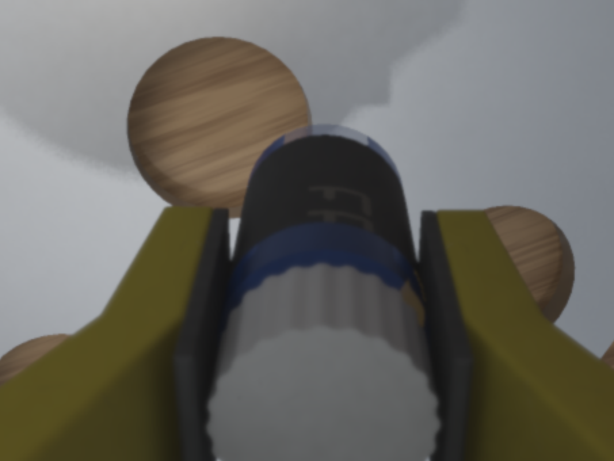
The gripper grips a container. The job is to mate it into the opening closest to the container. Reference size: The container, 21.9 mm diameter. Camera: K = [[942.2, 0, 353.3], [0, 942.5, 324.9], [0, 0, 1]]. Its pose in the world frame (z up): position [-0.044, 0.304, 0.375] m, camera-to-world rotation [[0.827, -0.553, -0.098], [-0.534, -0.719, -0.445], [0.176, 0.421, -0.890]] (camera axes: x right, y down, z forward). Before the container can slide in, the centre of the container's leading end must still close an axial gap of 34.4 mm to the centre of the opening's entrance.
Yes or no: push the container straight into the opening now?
No. Swing the container's rear end 8.8° to the right and 4.3° toward the top of the picture, pivoting on its leading end. Move the container 12.7 mm to the left. Then guide it straight in.
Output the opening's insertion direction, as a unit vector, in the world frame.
[0.00, 0.00, -1.00]
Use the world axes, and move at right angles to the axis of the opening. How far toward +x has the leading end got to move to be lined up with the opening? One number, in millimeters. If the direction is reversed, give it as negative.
-10.0
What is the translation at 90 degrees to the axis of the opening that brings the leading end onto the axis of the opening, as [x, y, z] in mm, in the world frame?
[-10.0, 8.0, 0.0]
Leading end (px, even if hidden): (325, 195)
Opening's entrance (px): (221, 131)
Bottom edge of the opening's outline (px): (226, 219)
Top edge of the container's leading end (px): (324, 133)
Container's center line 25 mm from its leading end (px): (324, 274)
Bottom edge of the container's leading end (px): (326, 253)
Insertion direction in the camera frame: [-0.18, -0.42, 0.89]
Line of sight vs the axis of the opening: 13.7°
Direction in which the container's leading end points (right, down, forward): [-0.02, -0.49, 0.87]
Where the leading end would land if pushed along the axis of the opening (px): (295, 136)
